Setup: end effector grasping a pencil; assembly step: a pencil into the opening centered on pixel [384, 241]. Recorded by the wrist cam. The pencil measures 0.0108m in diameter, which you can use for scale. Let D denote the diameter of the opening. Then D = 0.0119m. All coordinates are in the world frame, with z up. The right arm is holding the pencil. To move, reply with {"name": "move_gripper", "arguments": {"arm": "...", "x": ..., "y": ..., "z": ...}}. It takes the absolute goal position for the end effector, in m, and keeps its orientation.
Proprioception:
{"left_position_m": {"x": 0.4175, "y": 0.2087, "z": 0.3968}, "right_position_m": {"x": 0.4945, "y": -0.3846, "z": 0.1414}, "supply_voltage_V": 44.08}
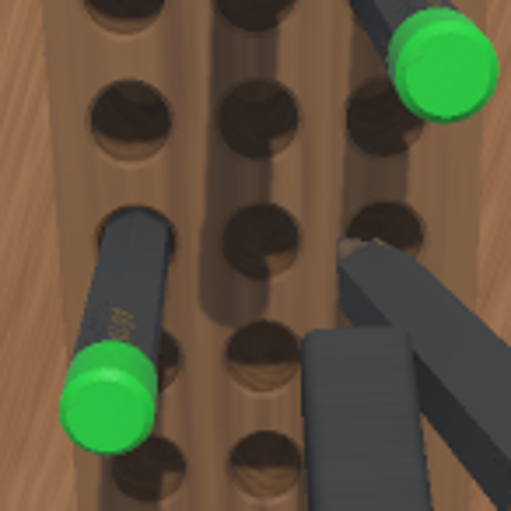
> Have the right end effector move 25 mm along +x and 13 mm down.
{"name": "move_gripper", "arguments": {"arm": "right", "x": 0.5195, "y": -0.3846, "z": 0.1284}}
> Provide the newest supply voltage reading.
44.08 V
